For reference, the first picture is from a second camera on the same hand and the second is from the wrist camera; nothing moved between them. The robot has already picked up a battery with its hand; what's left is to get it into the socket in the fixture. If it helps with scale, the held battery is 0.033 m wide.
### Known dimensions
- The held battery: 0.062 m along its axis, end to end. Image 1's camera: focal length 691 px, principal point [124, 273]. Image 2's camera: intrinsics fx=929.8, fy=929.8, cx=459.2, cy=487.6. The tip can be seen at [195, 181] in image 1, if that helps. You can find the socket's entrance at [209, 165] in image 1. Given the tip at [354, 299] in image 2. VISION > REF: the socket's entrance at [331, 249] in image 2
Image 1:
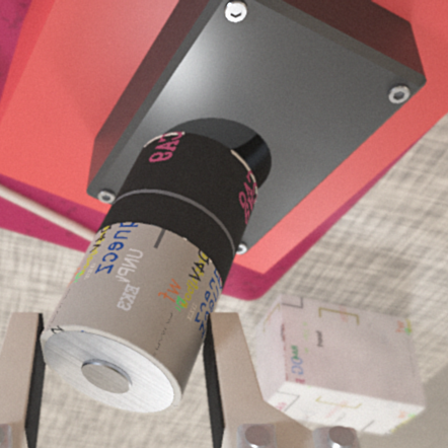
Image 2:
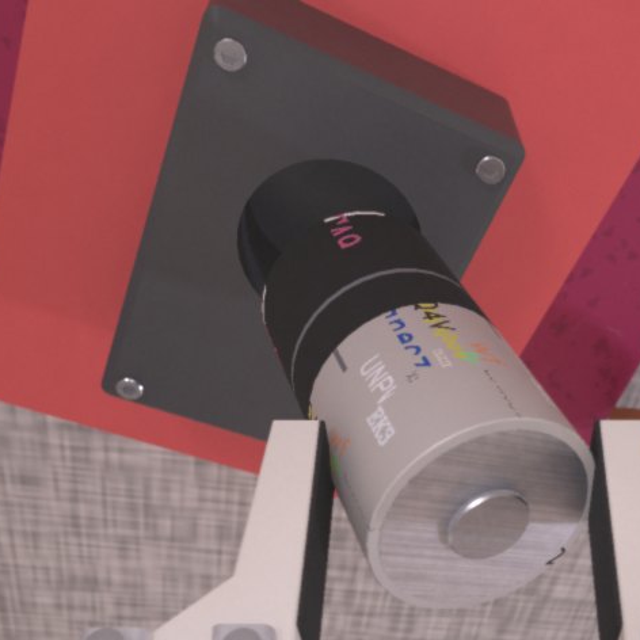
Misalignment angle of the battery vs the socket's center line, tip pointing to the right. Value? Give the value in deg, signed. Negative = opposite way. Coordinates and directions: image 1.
17
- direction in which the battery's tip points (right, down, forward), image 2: [-0.36, -0.62, 0.69]
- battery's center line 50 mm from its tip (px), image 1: [126, 333]
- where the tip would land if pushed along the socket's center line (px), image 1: [196, 152]
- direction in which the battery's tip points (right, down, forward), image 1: [0.36, -0.75, 0.55]
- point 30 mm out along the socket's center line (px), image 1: [208, 249]
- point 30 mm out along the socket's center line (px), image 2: [327, 338]
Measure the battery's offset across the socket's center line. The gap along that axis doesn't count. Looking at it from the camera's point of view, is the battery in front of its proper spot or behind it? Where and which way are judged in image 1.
front
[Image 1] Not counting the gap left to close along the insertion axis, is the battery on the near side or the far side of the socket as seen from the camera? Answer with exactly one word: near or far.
near
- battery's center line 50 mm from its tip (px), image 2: [456, 471]
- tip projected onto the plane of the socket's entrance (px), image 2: [354, 269]
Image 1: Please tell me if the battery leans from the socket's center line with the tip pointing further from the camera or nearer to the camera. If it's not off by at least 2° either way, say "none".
none
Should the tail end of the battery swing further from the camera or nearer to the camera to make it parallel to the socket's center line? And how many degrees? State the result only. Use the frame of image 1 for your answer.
further, 1°
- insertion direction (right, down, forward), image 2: [-0.08, -0.67, 0.74]
